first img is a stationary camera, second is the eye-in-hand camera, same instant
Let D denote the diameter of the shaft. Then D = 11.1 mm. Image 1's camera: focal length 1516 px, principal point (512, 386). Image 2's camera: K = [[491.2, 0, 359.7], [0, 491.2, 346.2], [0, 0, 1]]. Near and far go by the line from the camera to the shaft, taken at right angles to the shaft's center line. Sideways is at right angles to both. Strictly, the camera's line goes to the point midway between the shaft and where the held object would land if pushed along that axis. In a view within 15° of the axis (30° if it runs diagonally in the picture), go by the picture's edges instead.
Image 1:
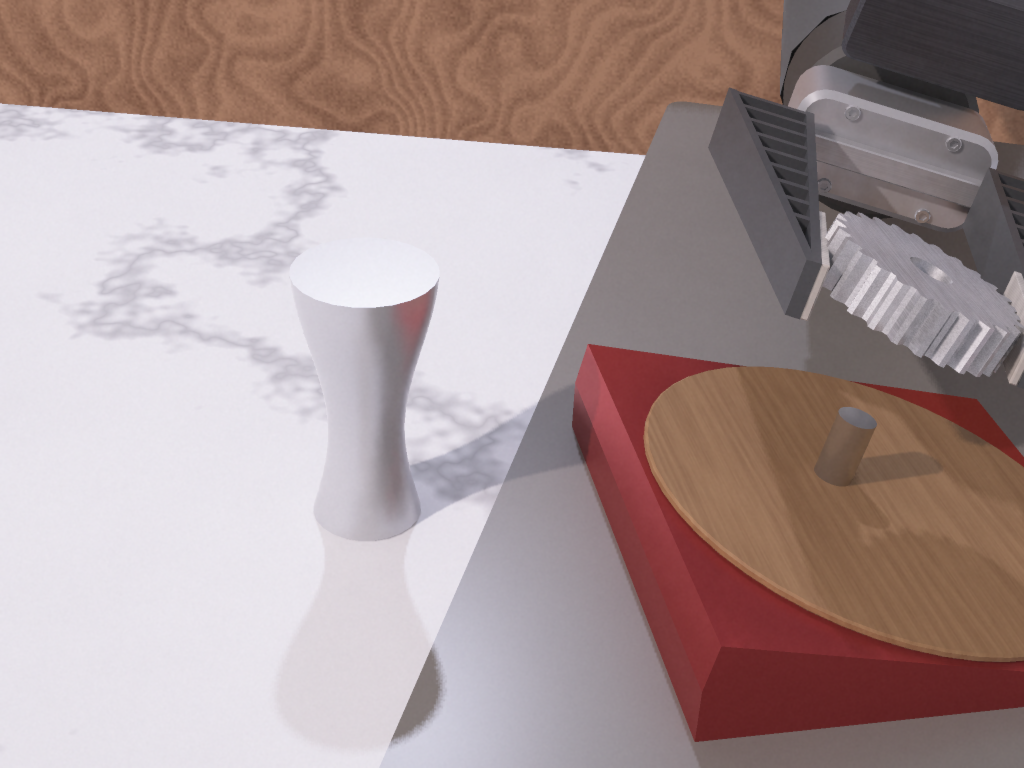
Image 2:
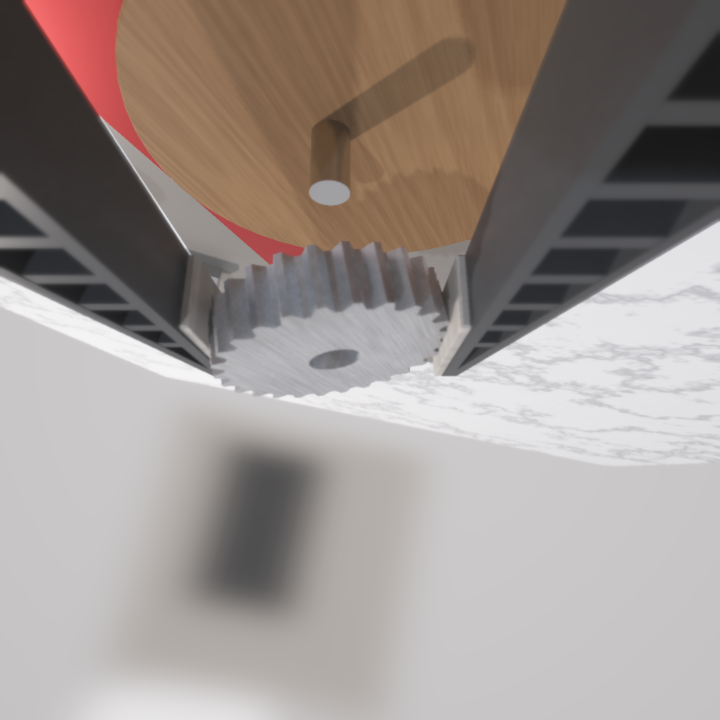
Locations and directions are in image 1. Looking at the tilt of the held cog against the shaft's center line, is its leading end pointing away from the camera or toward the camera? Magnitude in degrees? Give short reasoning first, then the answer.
Leading end at (902, 313)
10 mm back along its center line: (923, 282)
If it were straight, that would be at (917, 280)
The difference has a component of 1.3 px away from the camera
At about 1.31 px/mm, that's 1.3 / 1.31 = 1.0 mm
Its back end leans asin(1.0 / 10) = 6° that way, so its leading end points toward the camera
So: Toward, 6 degrees
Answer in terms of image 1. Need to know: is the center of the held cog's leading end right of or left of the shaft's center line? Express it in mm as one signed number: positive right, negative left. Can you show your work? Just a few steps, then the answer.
Leading end at (902, 313), shaft at (857, 417)
Gap along the axis ≈ 33.3 mm
Pushed straight on, it lands at (856, 417)
Its miss has a component of 0.9 px left
Scale that way ≈ 3.71 px/mm
Offset = 0.9 / 3.71 = 0.2 mm
So: -0.2
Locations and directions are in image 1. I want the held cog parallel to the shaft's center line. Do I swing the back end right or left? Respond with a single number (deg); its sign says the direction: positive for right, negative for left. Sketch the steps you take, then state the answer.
Leading end at (902, 313)
10 mm back along its center line: (923, 282)
If it were straight, that would be at (917, 280)
The difference has a component of 6.4 px right
At about 3.9 px/mm, that's 6.4 / 3.9 = 1.6 mm
Its back end leans asin(1.6 / 10) = 9° that way, so its leading end points left
So: -9
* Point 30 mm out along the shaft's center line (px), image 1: (898, 324)
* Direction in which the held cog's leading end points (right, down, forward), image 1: [-0.43, 0.80, 0.42]
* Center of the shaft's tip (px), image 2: (329, 193)
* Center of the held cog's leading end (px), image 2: (326, 308)
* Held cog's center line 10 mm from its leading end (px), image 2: (332, 345)
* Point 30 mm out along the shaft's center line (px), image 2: (327, 296)
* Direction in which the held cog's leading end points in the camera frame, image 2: [-0.18, -0.91, 0.36]
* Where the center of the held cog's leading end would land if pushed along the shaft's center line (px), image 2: (328, 193)
